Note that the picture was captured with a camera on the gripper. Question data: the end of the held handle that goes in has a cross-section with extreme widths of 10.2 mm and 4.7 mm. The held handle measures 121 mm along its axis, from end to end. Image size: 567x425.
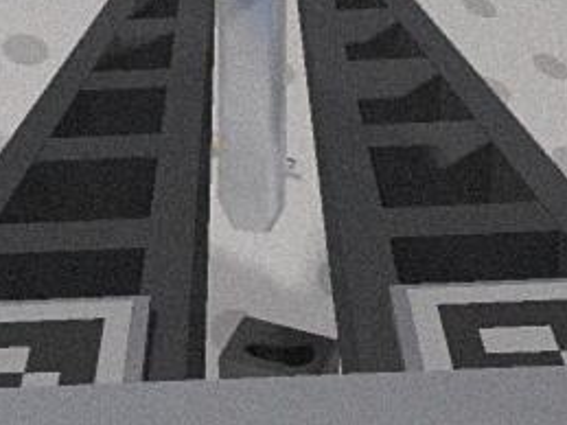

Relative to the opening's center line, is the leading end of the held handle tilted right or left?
left

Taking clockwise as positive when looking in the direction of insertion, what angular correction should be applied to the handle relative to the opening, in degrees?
5°

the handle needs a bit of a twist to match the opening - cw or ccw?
cw

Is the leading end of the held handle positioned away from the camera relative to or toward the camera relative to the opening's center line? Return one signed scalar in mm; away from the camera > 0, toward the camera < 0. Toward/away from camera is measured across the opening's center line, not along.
-2.8

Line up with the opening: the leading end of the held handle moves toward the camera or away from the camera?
away

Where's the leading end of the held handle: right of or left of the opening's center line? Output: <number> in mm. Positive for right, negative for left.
-3.5

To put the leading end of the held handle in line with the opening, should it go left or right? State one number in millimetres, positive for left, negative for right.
-3.5

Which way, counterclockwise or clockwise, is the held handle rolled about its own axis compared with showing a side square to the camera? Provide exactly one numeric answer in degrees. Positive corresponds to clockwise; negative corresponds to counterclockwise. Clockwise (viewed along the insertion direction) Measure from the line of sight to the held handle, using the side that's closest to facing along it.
17

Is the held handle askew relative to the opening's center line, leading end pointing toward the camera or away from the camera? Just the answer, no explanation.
toward

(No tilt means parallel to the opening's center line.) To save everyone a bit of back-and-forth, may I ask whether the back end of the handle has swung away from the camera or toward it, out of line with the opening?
Away
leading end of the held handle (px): (251, 227)
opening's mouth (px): (278, 348)
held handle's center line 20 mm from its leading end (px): (251, 97)
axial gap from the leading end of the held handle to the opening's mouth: 23.7 mm
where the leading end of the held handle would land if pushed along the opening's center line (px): (256, 361)
